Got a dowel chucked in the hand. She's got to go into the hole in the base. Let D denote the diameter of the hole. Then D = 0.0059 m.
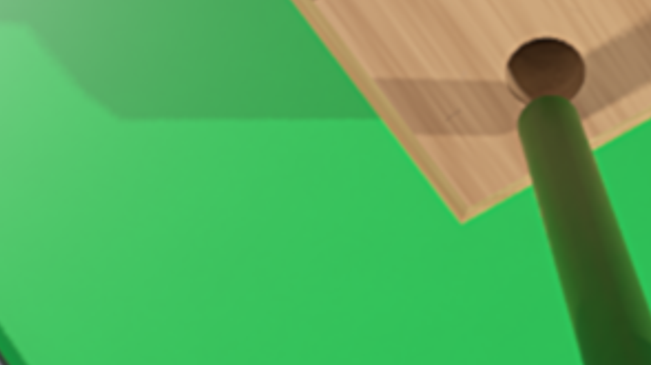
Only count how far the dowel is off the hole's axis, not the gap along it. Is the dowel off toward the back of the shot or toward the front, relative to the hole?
Toward the back

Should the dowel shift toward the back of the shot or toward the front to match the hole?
Toward the front

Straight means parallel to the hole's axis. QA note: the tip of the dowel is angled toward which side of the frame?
Left

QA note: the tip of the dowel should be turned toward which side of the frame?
Right
